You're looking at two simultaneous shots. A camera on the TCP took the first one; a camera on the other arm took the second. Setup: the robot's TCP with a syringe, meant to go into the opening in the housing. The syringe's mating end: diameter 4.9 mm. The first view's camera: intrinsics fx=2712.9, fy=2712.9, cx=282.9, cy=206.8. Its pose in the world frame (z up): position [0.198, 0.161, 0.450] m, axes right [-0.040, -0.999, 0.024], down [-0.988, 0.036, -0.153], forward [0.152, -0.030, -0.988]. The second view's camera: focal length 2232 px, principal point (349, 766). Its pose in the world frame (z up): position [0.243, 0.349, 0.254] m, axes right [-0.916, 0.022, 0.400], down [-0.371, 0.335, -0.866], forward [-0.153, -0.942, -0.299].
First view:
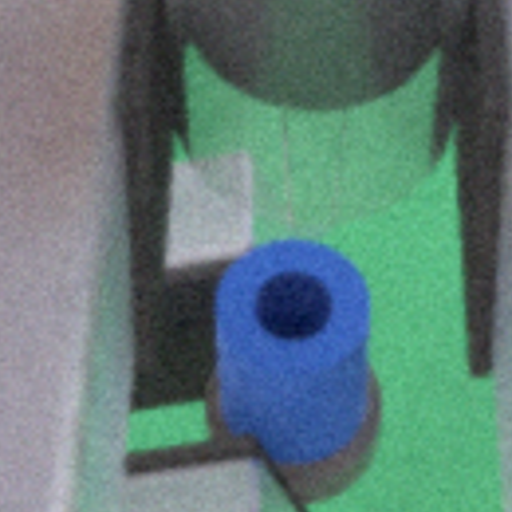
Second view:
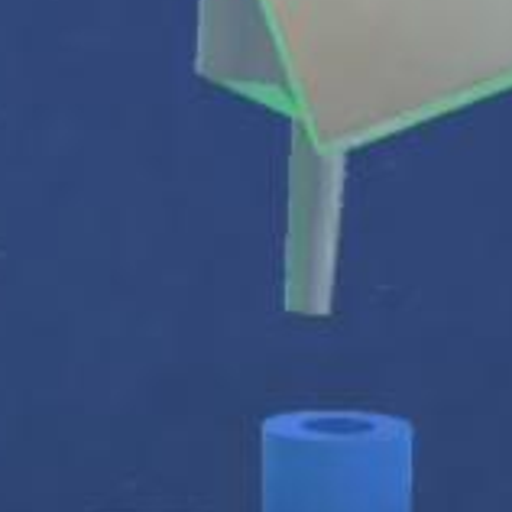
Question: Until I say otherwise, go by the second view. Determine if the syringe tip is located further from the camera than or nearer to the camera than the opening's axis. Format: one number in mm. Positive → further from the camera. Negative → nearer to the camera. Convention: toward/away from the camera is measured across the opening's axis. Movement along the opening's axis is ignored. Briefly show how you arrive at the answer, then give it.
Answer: The second view: tip at (307, 310), opening at (337, 425)
The first view: tip at (311, 217), opening at (293, 305)
Let g be the gap along the axis, d the offset away from the second view's camera, and s the offset to the right in the second view
s ≈ -2.9 mm
In the second view it looks 9.9 mm out along the axis: 0.98 g + 0.2 d = 9.9
In the first view it looks 1.6 mm across the axis (right is positive): 1.0 d + 0.03 s = 1.6
Solving: g = 9.8 mm, d = 1.7 mm
Final answer: 1.7
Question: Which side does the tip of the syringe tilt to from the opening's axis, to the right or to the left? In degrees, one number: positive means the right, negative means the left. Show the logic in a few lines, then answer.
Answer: Tip at (307, 310)
10 mm back along its center line: (315, 193)
If it were straight, that would be at (309, 192)
The difference has a component of 6.7 px to the right
At about 11.66 px/mm, that's 6.7 / 11.66 = 0.6 mm
Its back end leans asin(0.6 / 10) = 3° that way, so its tip points to the left
Final answer: -3
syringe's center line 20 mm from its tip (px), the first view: (314, 95)
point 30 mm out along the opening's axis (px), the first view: (291, 113)
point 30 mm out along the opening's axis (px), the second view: (345, 69)
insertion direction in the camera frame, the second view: [-0.02, 0.94, 0.35]
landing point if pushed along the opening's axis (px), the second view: (305, 421)
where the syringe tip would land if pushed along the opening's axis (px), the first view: (311, 275)
